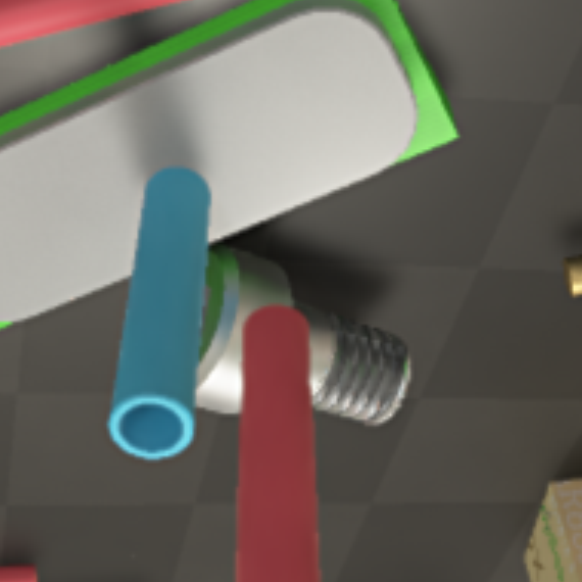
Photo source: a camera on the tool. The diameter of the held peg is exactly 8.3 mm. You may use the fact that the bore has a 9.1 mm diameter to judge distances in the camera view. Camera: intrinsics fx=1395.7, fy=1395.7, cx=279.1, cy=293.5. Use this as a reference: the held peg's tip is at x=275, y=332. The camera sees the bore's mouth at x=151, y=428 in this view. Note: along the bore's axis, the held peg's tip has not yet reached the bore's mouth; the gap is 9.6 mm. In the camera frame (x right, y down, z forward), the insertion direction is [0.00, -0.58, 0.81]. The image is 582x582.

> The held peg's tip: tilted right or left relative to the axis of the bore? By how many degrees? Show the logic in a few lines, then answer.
Tip at x=275, y=332
30 mm back along its center line: x=277, y=503
If it were straight, that would be at x=275, y=503
The difference has a component of 2.1 px right
At about 9.49 px/mm, that's 2.1 / 9.49 = 0.2 mm
Its back end leans asin(0.2 / 30) = 0° that way
So: 0°

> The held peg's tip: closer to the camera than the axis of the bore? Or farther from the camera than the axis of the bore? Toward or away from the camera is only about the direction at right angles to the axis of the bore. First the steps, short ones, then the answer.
Tip at x=275, y=332, bore at x=151, y=428
Gap along the axis ≈ 9.6 mm
Pushed straight in, it lands at x=275, y=287
Its miss has a component of 148.2 px closer to the camera
Scale that way ≈ 5.9 px/mm
Offset = 148.2 / 5.9 = 25.1 mm
So: closer

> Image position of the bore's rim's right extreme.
x=184, y=430

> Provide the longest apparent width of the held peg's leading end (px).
67 px

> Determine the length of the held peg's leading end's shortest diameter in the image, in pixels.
54 px

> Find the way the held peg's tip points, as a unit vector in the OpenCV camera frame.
[-0.01, -0.58, 0.81]

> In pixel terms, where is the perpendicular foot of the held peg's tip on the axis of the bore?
x=145, y=475

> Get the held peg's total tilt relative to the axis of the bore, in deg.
0°
